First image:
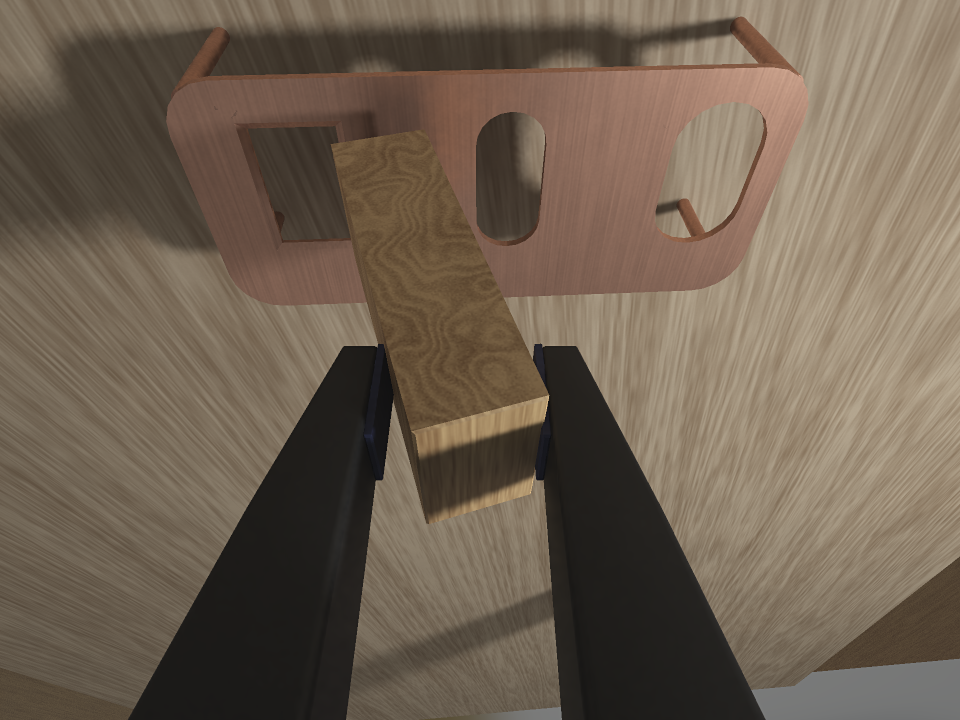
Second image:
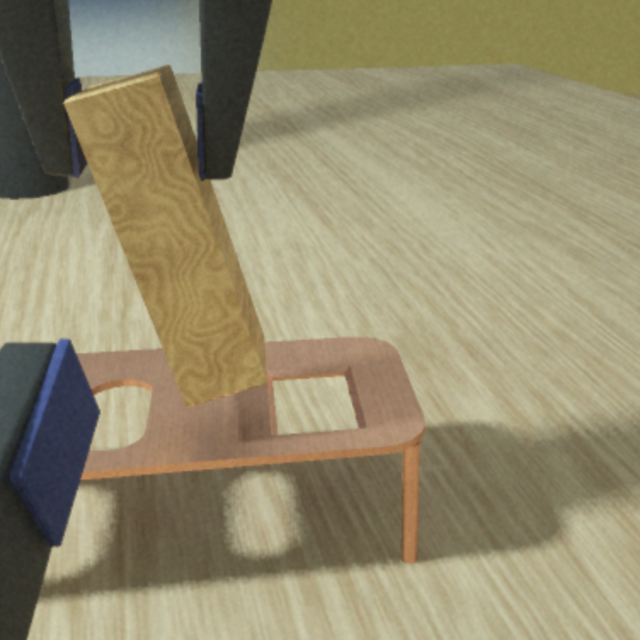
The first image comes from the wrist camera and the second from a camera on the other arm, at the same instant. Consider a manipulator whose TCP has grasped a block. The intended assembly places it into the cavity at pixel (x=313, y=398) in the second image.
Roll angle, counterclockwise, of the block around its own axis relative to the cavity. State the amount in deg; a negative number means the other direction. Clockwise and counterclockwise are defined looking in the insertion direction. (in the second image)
0.0
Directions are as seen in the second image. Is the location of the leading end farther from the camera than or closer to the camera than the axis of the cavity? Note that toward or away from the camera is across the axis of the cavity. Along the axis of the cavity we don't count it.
Closer
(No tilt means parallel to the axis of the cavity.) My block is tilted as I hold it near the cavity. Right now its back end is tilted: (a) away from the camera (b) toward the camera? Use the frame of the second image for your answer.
a
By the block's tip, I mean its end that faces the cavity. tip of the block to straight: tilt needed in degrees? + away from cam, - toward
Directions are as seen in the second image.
+3.2°
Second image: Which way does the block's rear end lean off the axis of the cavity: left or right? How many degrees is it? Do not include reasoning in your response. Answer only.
Left, 14.5°
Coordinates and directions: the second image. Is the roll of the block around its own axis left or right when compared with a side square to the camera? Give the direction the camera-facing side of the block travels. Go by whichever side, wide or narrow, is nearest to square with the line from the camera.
Left
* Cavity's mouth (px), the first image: [306, 191]
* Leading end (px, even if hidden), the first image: [386, 198]
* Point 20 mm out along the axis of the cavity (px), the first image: [295, 235]
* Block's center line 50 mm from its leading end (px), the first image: [436, 341]
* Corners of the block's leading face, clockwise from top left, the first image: [332, 144], [422, 130], [430, 242], [356, 257]
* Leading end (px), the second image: [228, 370]
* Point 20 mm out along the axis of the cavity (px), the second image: [311, 337]
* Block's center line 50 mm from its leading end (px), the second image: [165, 201]
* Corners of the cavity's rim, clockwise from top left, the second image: [272, 373], [344, 369], [359, 424], [277, 431]
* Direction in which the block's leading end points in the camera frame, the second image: [0.24, 0.88, 0.41]
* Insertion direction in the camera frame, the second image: [-0.01, 0.90, 0.43]
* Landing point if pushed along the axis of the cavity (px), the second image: [232, 413]
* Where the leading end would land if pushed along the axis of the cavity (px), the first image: [389, 169]
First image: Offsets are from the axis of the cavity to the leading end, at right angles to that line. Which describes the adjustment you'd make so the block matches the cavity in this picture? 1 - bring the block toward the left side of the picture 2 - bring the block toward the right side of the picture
1
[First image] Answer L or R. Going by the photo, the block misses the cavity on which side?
R
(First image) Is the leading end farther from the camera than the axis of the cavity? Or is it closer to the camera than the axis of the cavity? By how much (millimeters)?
Closer, 13.3 mm
